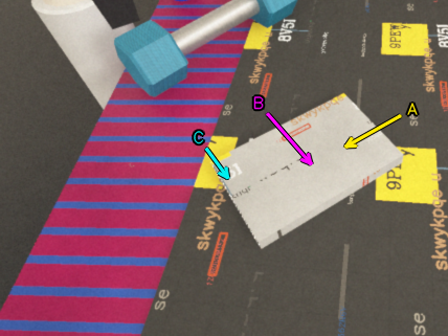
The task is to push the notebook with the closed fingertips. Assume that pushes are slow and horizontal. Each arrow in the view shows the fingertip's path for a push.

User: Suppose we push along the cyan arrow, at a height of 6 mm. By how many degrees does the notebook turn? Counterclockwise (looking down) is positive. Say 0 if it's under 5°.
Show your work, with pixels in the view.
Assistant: The push goes from [206, 149] to [227, 177].
In the view, it goes mostly down.
The center of mass is at [307, 162].
The push's line passes left of the center of mass.
Pushing down, left of the center of mass, turns it counterclockwise.
Answer: 12
